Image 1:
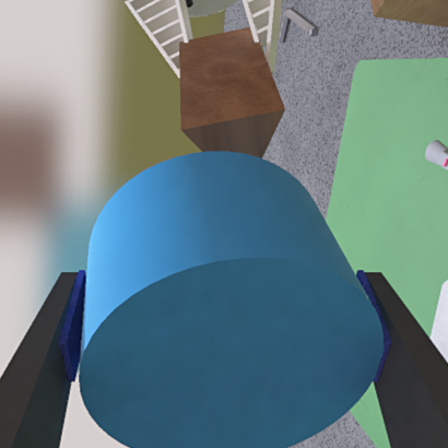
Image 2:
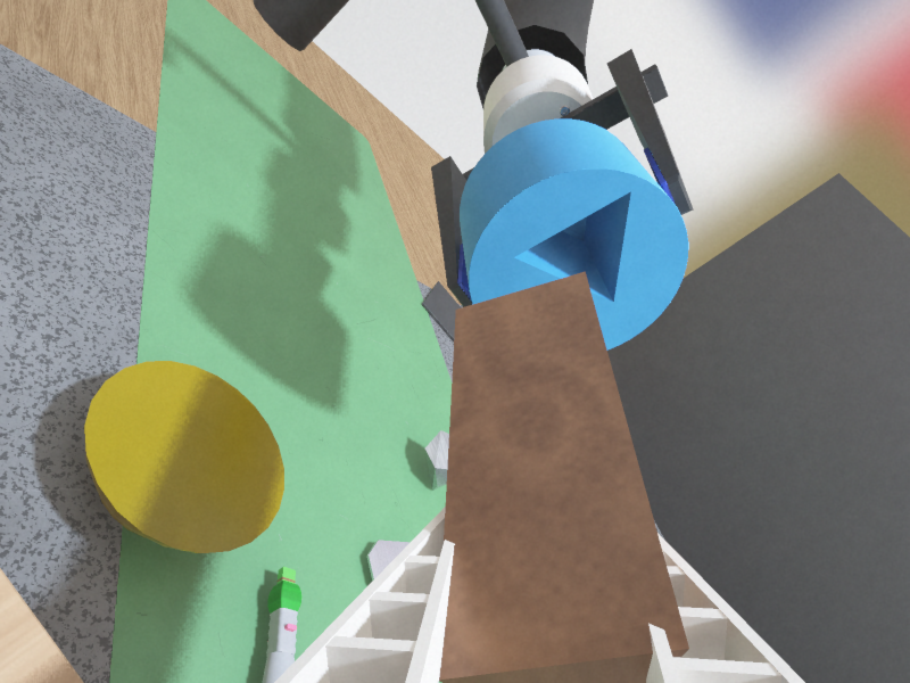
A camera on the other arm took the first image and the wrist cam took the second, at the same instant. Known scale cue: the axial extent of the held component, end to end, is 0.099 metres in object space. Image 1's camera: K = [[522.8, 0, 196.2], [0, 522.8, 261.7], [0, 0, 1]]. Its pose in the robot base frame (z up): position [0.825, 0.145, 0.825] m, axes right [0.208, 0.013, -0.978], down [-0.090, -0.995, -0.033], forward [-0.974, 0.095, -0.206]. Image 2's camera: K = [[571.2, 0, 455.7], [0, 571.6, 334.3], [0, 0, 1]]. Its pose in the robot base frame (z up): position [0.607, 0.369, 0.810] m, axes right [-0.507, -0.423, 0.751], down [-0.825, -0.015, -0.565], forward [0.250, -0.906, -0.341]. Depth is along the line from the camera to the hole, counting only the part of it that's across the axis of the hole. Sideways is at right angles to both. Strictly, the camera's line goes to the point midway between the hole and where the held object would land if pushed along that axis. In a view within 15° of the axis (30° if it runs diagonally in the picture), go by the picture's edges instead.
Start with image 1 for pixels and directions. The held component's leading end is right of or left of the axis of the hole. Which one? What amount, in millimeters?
25.1 mm right

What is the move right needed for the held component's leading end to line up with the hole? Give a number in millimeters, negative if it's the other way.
-25.1

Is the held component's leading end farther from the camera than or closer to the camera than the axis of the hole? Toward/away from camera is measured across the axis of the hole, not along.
Closer

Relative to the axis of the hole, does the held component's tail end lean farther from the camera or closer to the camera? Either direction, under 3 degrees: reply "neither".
neither

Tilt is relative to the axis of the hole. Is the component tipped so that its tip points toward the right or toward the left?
Its tip points toward the left.

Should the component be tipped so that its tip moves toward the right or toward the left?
Its tip should move toward the right.

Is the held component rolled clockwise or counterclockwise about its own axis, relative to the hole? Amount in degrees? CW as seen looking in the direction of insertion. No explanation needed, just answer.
11 degrees clockwise

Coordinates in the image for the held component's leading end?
[237, 146]

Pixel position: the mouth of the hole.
[189, 244]

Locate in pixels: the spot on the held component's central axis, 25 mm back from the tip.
[231, 117]

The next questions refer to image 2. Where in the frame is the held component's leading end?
[529, 320]

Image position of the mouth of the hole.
[586, 252]

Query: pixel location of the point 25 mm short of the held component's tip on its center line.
[536, 377]

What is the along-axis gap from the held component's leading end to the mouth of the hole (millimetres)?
39.5

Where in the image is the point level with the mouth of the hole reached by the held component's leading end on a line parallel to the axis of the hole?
[511, 253]

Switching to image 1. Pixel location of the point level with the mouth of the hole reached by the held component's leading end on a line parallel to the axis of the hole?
[258, 201]

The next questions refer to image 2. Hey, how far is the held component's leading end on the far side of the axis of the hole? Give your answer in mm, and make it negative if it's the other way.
-11.0

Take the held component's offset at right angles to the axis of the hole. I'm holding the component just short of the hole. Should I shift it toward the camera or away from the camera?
I should shift it away from the camera.
